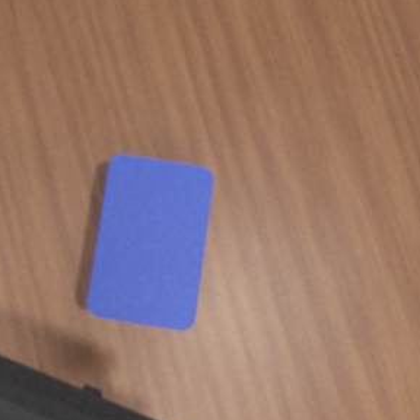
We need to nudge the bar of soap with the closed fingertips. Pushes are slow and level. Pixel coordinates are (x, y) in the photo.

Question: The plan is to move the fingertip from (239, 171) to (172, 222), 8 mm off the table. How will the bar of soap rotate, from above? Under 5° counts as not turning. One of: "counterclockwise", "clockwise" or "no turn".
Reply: counterclockwise
